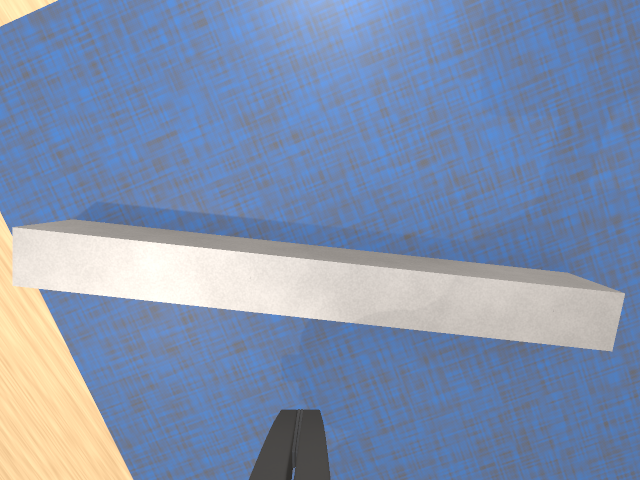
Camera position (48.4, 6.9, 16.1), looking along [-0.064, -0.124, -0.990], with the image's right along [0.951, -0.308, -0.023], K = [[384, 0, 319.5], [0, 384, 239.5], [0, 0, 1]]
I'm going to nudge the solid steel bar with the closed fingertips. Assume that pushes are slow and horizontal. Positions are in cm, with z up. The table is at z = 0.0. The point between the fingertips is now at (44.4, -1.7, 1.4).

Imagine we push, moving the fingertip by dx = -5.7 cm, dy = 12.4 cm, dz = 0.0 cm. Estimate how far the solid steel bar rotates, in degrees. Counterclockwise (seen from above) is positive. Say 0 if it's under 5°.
-18
